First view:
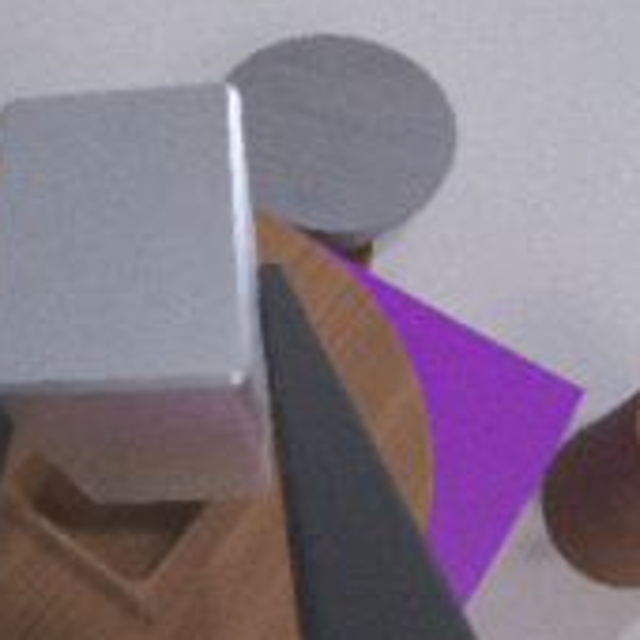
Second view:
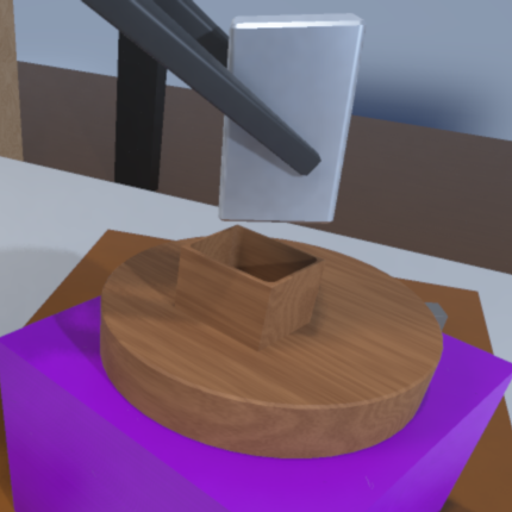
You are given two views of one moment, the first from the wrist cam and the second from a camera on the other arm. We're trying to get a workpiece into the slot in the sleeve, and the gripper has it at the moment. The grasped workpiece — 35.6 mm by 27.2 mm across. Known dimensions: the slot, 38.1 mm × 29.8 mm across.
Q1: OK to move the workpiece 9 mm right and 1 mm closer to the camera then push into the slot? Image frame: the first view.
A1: Not yet. That move goes the wrong way. Tilt the workpiece's top 4 degrees right and 4 degrees farther from the camera, pivoting on its leading end. Roll it 38 degrees clockwise, as seen from its top. Shift the workpiece 9 mm left and 1 mm closer to the camera. Then slide it straight in.
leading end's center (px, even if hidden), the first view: (176, 388)
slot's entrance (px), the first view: (138, 452)
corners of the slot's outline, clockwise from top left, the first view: (139, 327), (275, 414), (138, 590), (1, 485)
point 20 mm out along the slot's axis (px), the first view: (122, 409)
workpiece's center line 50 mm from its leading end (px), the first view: (116, 237)
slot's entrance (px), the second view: (253, 252)
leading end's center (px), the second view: (273, 209)
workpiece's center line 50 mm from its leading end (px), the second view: (293, 31)
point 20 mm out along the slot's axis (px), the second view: (263, 197)
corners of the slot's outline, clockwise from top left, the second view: (186, 245), (237, 225), (321, 259), (270, 284)
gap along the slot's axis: 19 mm
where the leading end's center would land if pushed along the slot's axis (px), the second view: (262, 263)
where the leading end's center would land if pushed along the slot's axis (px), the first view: (185, 432)

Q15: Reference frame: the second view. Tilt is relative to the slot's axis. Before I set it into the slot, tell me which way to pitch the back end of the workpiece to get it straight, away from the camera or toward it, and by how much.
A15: Toward the camera by 2°

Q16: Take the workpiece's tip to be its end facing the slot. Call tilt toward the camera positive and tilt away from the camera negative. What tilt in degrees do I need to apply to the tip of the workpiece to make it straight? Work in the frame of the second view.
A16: -2°
